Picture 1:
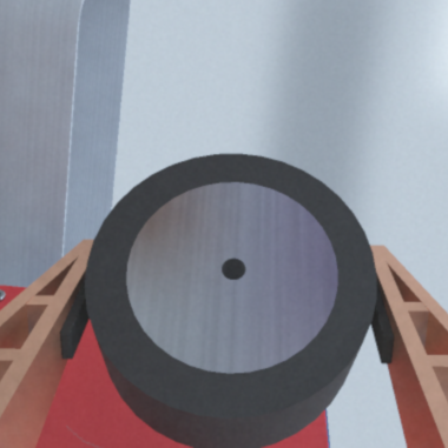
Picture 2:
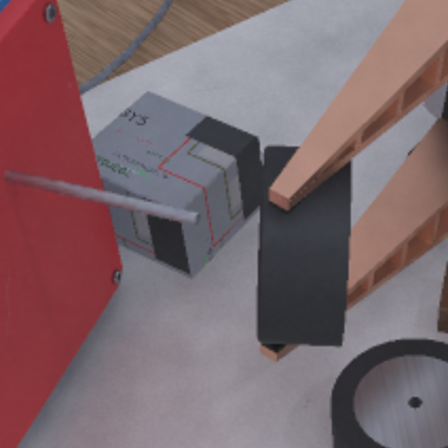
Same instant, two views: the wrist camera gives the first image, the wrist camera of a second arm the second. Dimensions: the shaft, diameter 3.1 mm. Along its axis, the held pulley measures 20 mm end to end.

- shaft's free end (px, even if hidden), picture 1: (240, 374)
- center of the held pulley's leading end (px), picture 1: (231, 319)
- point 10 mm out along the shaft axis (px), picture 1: (247, 341)
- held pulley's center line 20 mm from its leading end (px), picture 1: (233, 269)
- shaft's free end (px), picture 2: (197, 219)
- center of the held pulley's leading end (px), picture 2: (261, 244)
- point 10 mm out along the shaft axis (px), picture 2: (236, 228)
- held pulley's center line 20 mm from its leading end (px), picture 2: (344, 249)
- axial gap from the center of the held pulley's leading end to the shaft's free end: 15.9 mm
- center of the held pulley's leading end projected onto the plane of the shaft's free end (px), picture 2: (200, 230)
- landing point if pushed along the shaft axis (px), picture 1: (220, 373)
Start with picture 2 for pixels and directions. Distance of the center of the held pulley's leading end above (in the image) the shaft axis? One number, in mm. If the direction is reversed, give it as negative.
-2.5
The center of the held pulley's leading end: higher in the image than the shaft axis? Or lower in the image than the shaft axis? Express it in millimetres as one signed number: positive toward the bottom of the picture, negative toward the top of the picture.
2.5
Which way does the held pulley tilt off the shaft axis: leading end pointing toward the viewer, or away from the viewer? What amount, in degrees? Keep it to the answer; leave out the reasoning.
toward, 17 degrees
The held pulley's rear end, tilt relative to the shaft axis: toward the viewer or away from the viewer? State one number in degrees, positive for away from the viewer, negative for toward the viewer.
17
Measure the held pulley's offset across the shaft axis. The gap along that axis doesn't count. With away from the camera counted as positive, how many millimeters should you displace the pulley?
-3.1 mm
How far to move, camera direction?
3.1 mm toward the camera.
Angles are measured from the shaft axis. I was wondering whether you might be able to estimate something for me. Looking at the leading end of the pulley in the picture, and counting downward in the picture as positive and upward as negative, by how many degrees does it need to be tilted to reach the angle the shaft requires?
-10°
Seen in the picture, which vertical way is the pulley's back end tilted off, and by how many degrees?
Up, 10°
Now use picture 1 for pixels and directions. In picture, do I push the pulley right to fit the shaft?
Yes
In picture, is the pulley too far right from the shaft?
No
